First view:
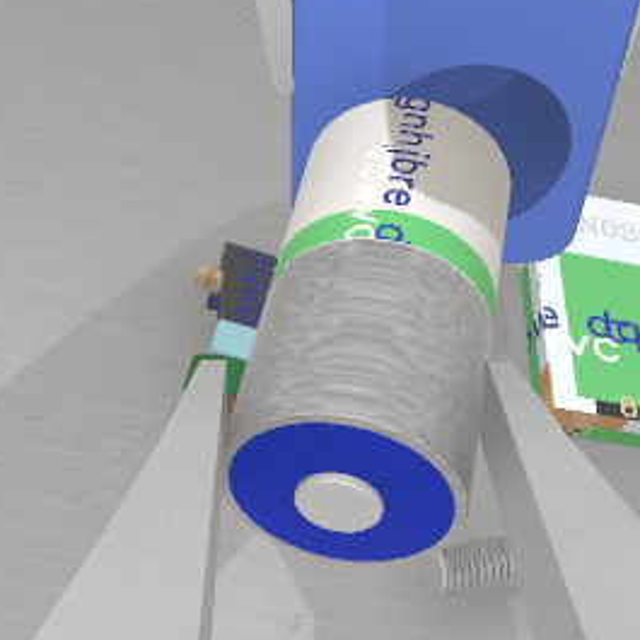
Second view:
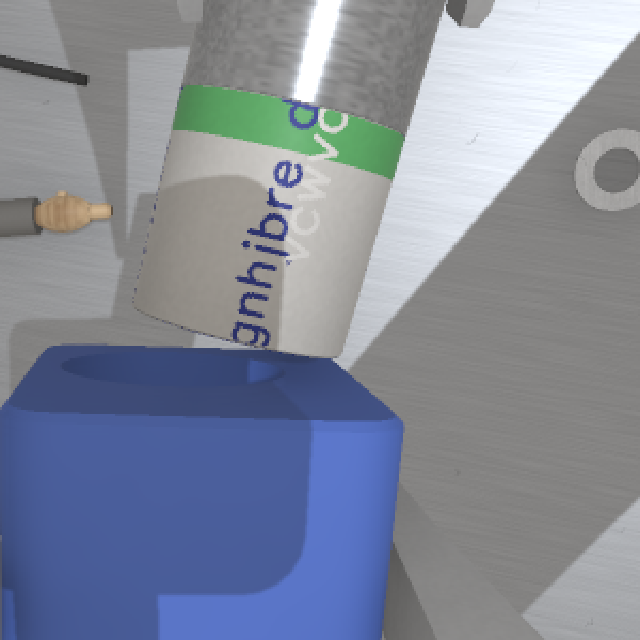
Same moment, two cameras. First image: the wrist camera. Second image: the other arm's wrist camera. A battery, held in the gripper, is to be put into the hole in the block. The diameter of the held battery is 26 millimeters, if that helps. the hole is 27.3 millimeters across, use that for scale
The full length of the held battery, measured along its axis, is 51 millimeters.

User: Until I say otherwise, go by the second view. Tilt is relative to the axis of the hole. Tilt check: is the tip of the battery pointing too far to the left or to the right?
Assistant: left

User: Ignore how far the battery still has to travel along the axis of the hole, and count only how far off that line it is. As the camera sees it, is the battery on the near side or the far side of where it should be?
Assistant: the far side
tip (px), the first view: (407, 182)
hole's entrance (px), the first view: (463, 154)
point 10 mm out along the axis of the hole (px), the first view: (470, 207)
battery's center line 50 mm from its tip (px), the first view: (339, 497)
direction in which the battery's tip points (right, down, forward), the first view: [0.22, -0.77, 0.60]
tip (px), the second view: (235, 331)
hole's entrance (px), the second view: (172, 367)
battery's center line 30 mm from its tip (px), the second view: (303, 69)
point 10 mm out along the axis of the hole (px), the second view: (175, 283)
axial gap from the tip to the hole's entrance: 4.5 mm
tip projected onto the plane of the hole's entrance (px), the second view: (232, 368)
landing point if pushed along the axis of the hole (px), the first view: (405, 160)
